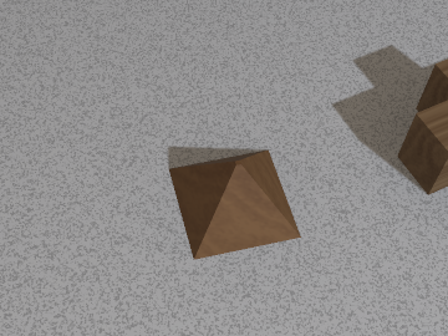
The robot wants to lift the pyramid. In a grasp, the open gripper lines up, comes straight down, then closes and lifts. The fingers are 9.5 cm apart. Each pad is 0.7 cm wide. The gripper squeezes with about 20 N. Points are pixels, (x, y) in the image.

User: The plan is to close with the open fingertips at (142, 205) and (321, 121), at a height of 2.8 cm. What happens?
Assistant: It slips out of the fingers as they lift.
